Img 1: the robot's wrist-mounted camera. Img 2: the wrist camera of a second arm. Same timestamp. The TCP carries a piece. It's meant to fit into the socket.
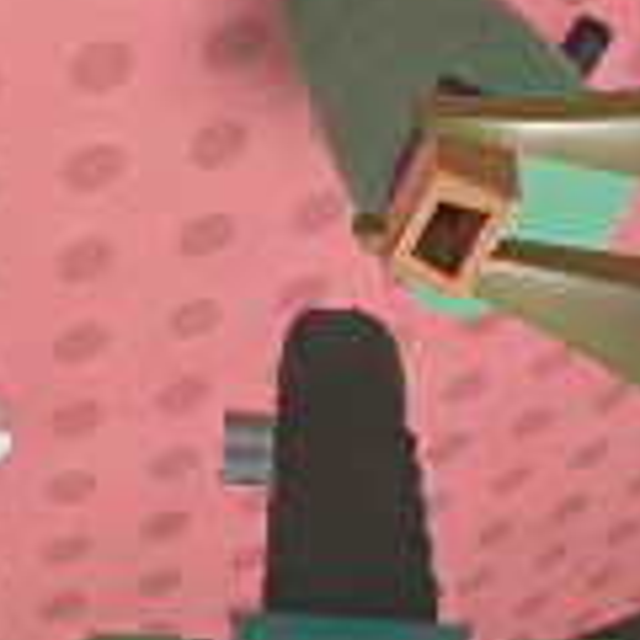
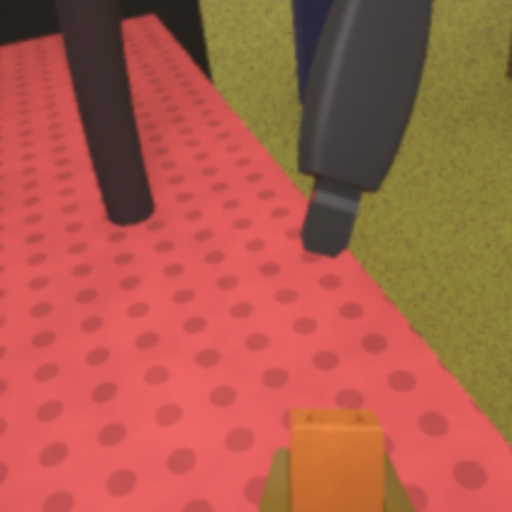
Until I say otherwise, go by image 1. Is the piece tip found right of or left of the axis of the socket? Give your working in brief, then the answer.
Tip at (332, 337), socket at (448, 237)
Gap along the axis ≈ 21.7 mm
Pushed straight in, it lands at (353, 216)
Its miss has a component of 97.4 px left
Scale that way ≈ 10.98 px/mm
Offset = 97.4 / 10.98 = 8.9 mm
Final answer: left
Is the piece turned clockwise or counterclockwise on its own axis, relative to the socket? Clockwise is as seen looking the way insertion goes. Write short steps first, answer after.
Across its tip, its midline runs from (316, 336) to (349, 339)
Matched to the socket, that would run from (318, 331) to (347, 344)
So it's rolled about 20° counterclockwise
Final answer: counterclockwise
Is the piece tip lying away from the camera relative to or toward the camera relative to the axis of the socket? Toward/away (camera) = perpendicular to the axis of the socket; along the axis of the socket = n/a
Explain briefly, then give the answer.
Image 1: tip at (332, 337), socket at (448, 237)
Image 2: tip at (317, 254), socket at (334, 416)
Let g be the gap along the axis, d the offset away from image 1's camera, and s the offset to the right in image 1
s ≈ -8.9 mm
In image 1 it looks 8.8 mm out along the axis: 0.47 g + 0.88 d + 0.05 s = 8.8
In image 2 it looks 23.2 mm out along the axis: 0.96 g - 0.12 d - 0.26 s = 23.2
Solving: g = 21.6 mm, d = -1.0 mm
Final answer: toward
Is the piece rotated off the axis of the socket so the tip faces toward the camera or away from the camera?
away
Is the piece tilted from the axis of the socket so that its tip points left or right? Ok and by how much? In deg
4° left
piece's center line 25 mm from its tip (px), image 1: (335, 448)
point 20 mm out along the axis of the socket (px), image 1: (441, 350)
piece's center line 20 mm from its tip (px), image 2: (352, 123)
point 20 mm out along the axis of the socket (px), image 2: (336, 268)
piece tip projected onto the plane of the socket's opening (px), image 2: (316, 399)
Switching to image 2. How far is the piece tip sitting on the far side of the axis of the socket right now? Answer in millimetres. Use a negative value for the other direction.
8.5
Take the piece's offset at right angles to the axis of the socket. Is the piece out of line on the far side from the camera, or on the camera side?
On the far side from the camera, 8.5 mm.
